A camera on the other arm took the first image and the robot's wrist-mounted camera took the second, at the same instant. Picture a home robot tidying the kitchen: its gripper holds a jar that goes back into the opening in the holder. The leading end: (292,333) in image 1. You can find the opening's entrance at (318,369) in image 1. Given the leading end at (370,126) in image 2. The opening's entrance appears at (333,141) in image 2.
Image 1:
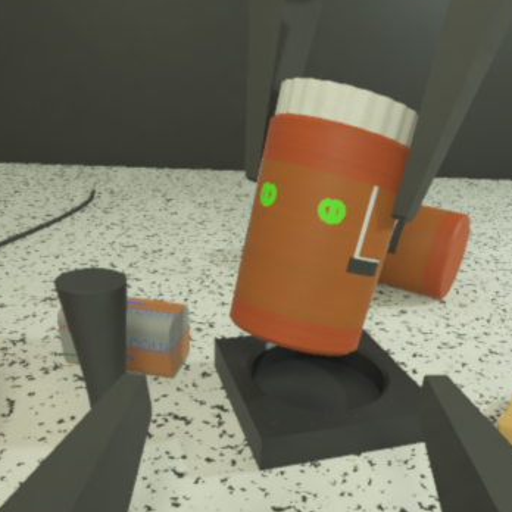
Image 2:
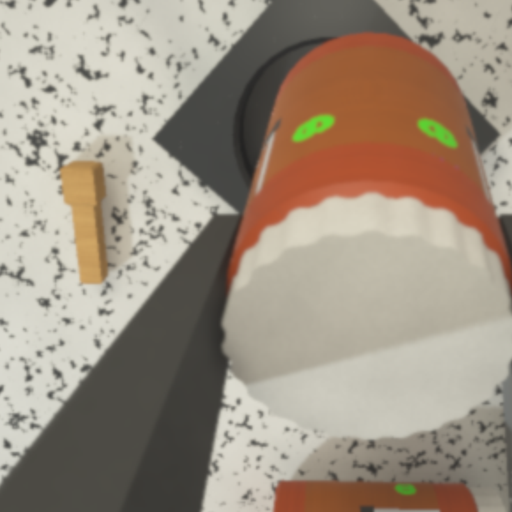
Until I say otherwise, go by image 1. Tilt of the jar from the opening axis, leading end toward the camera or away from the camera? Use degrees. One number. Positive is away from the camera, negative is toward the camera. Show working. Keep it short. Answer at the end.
If it were straight, the jar would be seen about 63° from end-on
It's seen about 77° from end-on
Its tail end leans 77 - 63 = 14° away from the camera, so its leading end points toward the camera
Answer: -14
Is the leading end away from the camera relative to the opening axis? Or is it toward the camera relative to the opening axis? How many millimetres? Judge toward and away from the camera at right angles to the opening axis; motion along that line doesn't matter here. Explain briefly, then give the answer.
Leading end at (292,333), opening at (318,369)
Gap along the axis ≈ 20.8 mm
Pushed straight in, it lands at (289,370)
Its miss has a component of 3.9 px toward the camera
Scale that way ≈ 1.01 px/mm
Offset = 3.9 / 1.01 = 3.9 mm
Answer: Toward, 3.9 mm
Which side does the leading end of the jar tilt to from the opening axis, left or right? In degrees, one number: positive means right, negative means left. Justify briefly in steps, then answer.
Leading end at (292,333)
50 mm back along its center line: (320,227)
If it were straight, that would be at (301,228)
The difference has a component of 17.4 px right
At about 2.28 px/mm, that's 17.4 / 2.28 = 7.6 mm
Its tail end leans asin(7.6 / 50) = 9° that way, so its leading end points left
Answer: -9
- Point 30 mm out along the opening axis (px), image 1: (325,315)
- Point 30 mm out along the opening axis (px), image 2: (333,160)
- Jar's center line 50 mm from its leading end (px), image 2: (370,212)
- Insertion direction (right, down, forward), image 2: [-0.05, -0.36, 0.93]
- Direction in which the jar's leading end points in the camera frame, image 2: [0.00, -0.61, 0.80]
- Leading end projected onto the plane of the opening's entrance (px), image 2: (367,116)
